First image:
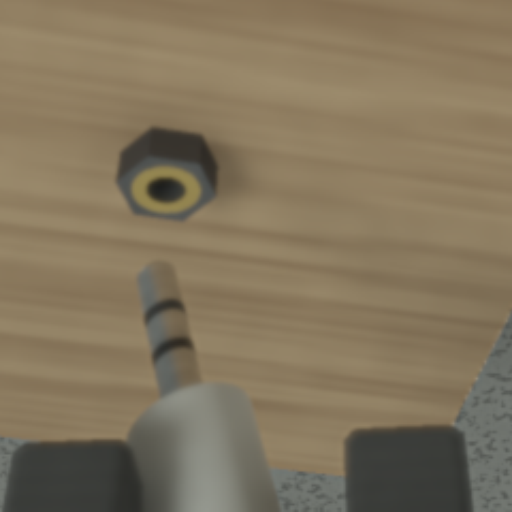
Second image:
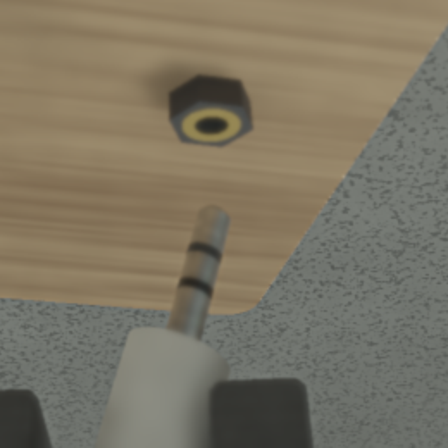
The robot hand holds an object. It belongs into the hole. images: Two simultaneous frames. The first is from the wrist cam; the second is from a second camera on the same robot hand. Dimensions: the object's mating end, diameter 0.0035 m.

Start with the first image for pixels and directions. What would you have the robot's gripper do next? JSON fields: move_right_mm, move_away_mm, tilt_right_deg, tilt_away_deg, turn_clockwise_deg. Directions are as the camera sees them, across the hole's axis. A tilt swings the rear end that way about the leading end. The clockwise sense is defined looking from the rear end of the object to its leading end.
{"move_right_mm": 0.2, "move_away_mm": 1.2, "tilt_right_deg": -17, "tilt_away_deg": 3, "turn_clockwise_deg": 0}
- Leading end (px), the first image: (154, 270)
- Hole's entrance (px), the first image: (166, 189)
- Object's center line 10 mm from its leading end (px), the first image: (178, 377)
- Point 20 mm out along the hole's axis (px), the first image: (141, 403)
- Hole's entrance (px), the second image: (211, 125)
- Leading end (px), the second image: (215, 211)
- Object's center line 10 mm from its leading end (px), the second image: (190, 309)
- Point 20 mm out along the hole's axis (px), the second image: (221, 316)
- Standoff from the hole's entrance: 9.2 mm
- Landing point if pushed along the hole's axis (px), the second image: (211, 131)
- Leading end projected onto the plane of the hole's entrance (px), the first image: (164, 181)
